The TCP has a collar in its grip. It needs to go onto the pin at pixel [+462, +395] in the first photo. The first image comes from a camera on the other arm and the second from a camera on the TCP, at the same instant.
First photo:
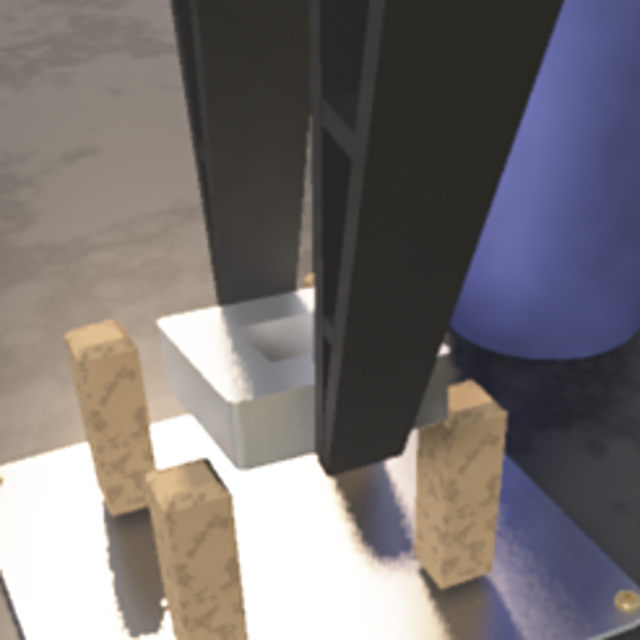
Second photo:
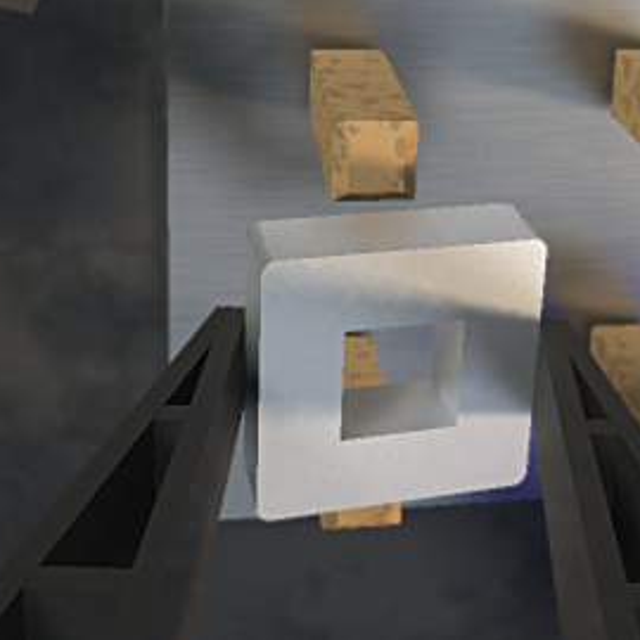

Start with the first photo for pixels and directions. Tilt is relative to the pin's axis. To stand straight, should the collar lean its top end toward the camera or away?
toward

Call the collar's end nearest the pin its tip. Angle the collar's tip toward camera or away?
away

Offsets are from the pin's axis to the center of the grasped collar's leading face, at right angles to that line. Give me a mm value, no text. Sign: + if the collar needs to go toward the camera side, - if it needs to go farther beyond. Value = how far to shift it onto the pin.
-13.9

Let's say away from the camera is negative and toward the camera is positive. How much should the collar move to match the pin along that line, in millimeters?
-13.9 mm

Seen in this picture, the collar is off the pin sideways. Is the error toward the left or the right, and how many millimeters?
Toward the left, 27.5 mm

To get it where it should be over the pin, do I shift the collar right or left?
right
